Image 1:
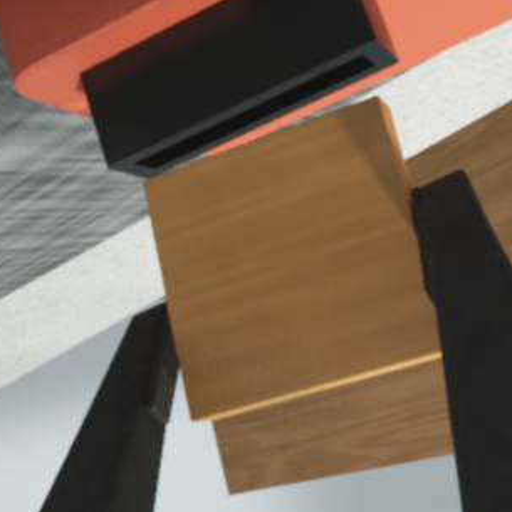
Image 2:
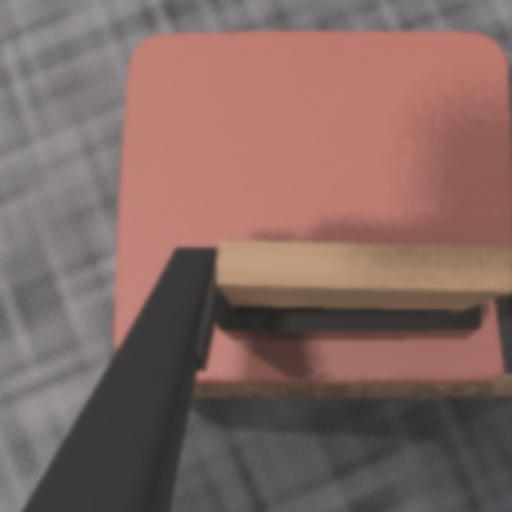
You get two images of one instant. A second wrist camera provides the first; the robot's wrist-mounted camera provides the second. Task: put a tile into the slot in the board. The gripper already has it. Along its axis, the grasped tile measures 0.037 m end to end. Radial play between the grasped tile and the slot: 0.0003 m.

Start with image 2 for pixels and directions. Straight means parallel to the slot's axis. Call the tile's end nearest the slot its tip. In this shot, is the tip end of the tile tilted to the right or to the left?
It's tilted to the left.

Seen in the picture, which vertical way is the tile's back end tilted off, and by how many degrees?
Down, 4°

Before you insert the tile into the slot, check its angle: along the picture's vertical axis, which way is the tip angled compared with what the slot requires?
Up

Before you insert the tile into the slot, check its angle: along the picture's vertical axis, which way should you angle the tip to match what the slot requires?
Down
